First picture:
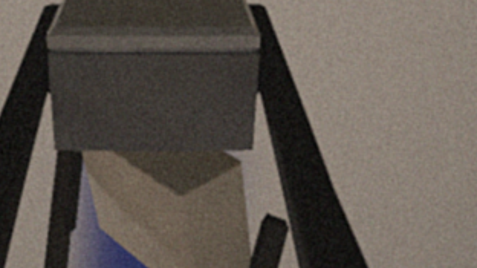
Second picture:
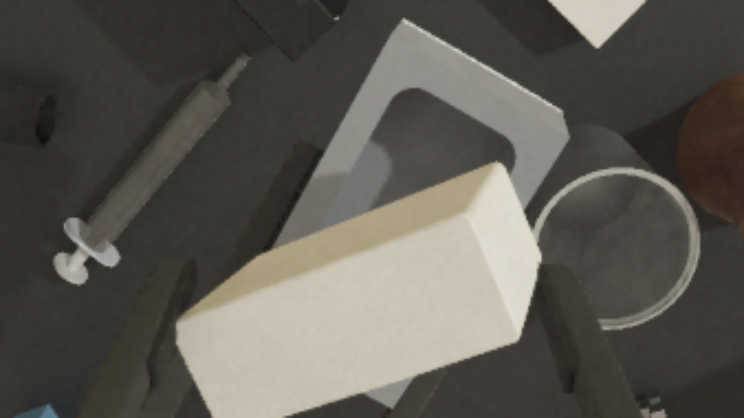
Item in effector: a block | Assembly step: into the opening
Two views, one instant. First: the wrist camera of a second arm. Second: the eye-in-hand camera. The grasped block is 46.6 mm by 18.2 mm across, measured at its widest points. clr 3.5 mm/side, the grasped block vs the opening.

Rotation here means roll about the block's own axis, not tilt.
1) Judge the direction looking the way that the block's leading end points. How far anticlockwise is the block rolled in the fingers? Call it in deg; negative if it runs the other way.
25
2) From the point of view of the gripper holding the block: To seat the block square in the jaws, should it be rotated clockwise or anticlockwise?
Clockwise
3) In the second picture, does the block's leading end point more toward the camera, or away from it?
Away
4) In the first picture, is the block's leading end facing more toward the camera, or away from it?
Toward
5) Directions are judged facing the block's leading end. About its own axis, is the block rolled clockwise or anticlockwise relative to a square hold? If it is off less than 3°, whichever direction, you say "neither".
Clockwise
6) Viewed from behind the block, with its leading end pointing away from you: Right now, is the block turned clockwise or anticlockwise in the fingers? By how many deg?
Anticlockwise, 25°
